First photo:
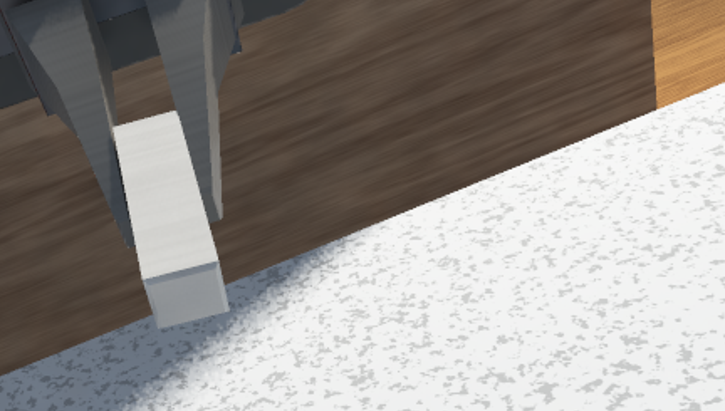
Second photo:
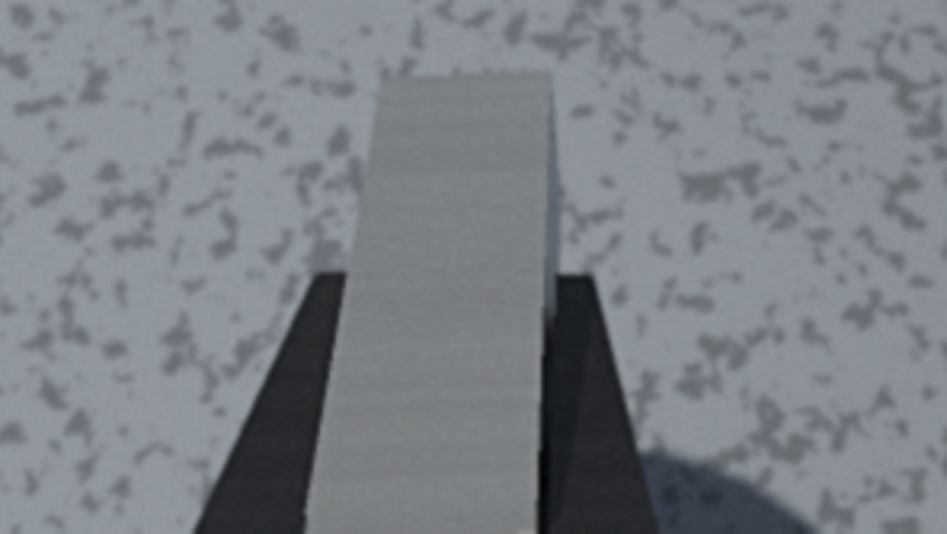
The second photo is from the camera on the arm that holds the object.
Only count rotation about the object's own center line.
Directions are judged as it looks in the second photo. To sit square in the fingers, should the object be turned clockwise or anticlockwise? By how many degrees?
Clockwise, 4°
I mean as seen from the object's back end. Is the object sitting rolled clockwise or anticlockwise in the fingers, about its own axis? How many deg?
Anticlockwise, 4°
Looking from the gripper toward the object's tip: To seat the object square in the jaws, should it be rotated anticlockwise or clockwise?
Clockwise
